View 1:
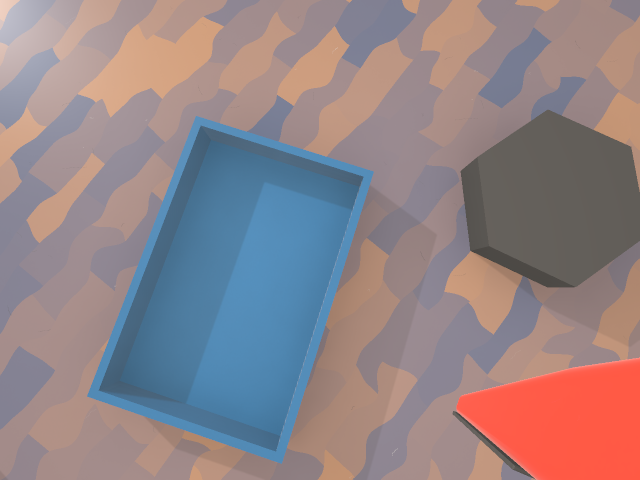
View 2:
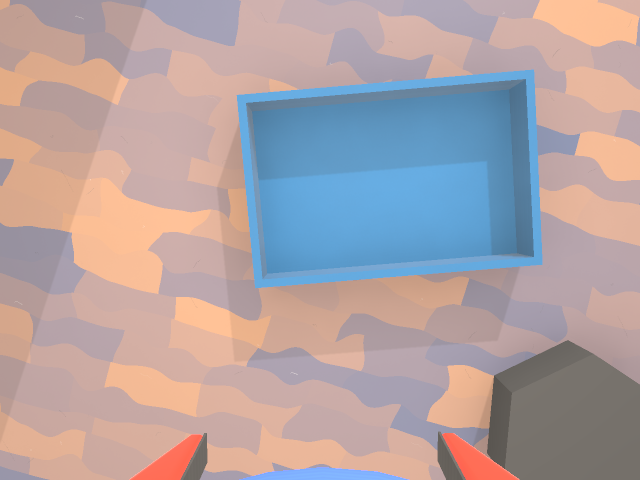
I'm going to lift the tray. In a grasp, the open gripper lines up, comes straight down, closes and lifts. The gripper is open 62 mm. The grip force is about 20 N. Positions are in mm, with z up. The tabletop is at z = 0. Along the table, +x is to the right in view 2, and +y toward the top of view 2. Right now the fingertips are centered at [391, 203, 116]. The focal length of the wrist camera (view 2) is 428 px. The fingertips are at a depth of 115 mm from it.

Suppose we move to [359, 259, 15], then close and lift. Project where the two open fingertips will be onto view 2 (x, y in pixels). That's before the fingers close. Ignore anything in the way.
[193, 224] and [319, 223]

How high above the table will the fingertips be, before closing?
15 mm

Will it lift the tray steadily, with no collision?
Yes.
